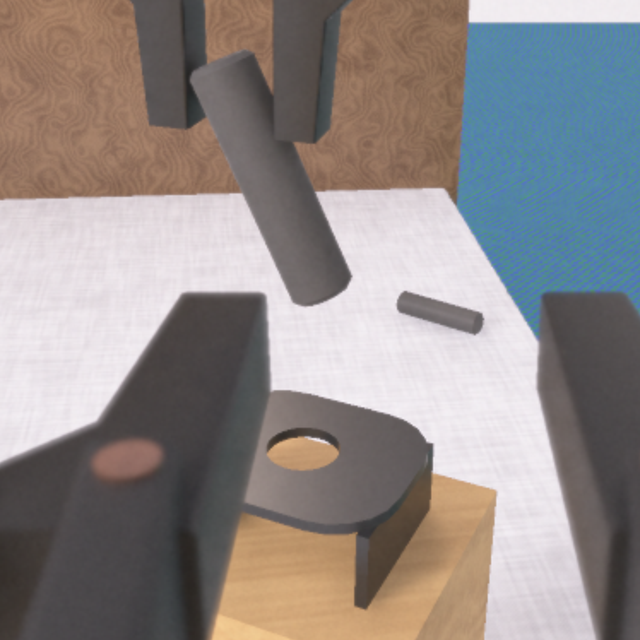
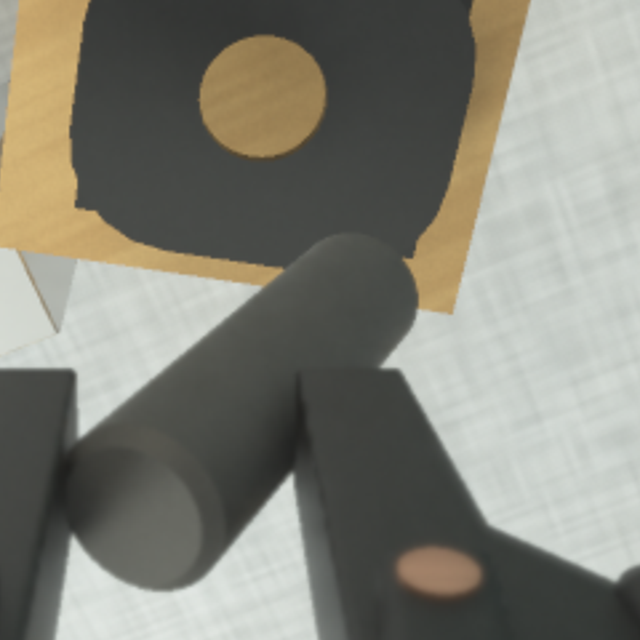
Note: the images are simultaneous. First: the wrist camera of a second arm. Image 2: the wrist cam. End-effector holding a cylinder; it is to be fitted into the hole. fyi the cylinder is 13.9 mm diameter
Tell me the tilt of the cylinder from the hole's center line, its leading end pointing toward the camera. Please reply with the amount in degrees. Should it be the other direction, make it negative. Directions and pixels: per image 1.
9
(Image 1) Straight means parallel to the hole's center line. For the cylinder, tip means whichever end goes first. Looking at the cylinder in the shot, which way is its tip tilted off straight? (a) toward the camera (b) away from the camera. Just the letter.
a
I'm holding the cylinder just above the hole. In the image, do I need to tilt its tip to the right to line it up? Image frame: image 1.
No
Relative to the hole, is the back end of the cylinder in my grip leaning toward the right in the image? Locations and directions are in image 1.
No
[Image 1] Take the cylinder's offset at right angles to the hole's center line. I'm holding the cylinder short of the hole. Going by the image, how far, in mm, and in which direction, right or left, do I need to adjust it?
4 mm, left
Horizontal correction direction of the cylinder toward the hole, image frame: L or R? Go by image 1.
L
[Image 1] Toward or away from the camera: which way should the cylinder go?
Away from the camera
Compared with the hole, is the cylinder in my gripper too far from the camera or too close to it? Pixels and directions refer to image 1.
It's too close to the camera.
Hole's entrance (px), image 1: [303, 448]
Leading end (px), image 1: [324, 293]
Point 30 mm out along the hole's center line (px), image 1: [303, 337]
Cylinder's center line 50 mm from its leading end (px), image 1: [226, 75]
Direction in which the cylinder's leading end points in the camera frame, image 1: [0.38, 0.89, 0.26]
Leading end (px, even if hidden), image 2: [359, 291]
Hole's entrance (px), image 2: [263, 99]
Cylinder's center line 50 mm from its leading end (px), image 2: [152, 497]
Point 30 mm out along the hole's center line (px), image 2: [277, 155]
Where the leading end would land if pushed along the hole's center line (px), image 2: [318, 173]
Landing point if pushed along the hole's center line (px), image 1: [322, 479]
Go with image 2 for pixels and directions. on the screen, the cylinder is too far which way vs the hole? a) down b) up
a
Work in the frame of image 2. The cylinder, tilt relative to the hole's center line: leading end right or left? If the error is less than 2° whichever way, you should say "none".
Right
